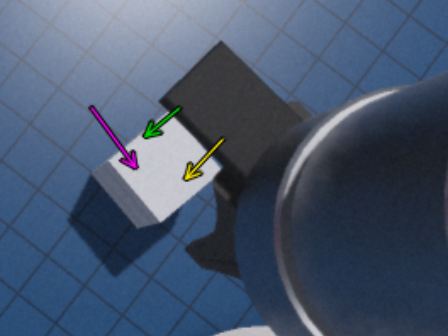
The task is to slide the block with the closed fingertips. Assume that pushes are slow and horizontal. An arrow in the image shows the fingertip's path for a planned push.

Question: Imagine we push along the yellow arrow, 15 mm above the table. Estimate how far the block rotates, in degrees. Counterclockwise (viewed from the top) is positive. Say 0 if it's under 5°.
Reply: -11
